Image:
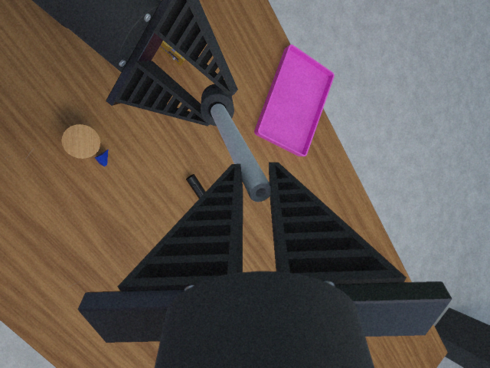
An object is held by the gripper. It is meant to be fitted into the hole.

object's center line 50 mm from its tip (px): (236, 145)
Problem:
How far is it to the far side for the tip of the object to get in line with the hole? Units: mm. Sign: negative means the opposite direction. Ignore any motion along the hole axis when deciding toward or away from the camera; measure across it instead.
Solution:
0.0
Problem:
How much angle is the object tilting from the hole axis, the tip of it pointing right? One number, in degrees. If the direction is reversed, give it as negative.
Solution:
-10.0
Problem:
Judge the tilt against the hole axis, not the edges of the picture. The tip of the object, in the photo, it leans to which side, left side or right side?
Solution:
left
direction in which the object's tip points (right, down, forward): [-0.27, -0.57, 0.78]
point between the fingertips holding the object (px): (255, 176)
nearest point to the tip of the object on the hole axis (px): (217, 111)
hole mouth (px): (217, 110)
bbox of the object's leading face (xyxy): [210, 103, 225, 118]
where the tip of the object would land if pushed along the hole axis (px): (218, 110)
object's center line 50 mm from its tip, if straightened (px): (220, 145)
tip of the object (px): (218, 111)
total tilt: 10.0 degrees
